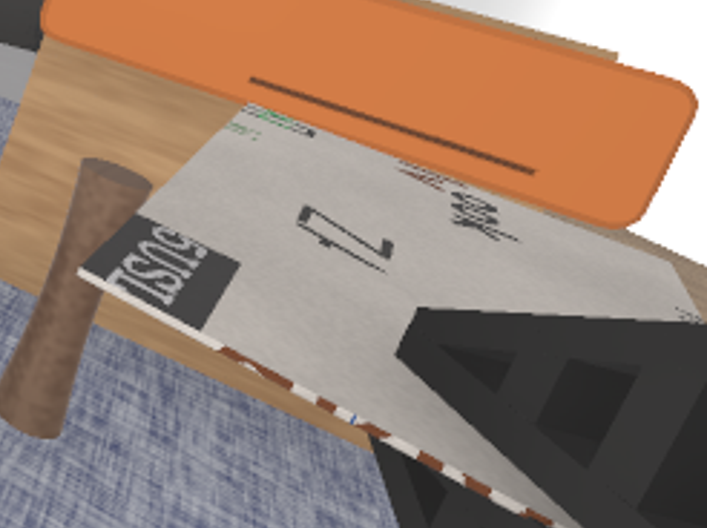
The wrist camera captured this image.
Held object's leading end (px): (434, 175)
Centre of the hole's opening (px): (384, 123)
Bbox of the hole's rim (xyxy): [254, 78, 530, 174]
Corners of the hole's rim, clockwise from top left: (256, 78), (530, 168), (527, 174), (254, 83)
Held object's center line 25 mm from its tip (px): (429, 222)
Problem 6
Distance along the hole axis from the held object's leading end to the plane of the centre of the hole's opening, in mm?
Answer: Hard to tell when looking along the axis: probably 56 to 80 mm. A side view would settle it.
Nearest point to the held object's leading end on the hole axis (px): (470, 202)
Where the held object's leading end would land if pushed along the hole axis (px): (360, 105)
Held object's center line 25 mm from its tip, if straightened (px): (483, 221)
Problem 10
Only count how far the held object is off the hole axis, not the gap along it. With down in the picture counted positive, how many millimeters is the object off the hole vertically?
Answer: -3.7 mm
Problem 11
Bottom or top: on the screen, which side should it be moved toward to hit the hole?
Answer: bottom
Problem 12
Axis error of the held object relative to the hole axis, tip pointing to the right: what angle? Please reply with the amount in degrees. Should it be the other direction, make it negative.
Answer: +13
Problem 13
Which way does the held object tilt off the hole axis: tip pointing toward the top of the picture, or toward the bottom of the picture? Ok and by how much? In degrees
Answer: Up, 2 deg
